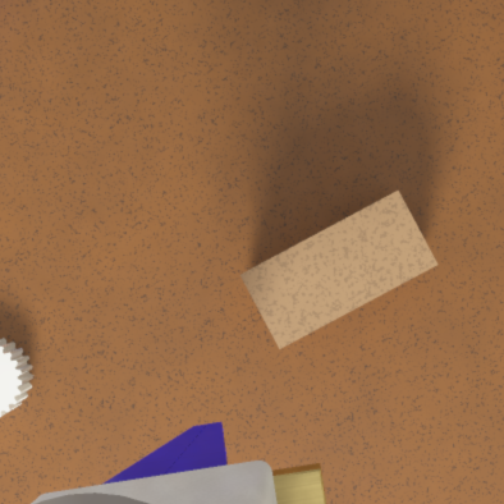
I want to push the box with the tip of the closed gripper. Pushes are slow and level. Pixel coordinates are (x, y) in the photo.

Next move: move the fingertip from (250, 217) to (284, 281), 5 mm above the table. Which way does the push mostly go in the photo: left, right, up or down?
down

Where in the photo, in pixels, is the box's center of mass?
(337, 267)

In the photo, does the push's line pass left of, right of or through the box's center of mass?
Left of it

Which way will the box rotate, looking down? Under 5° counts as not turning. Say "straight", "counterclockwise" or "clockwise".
counterclockwise
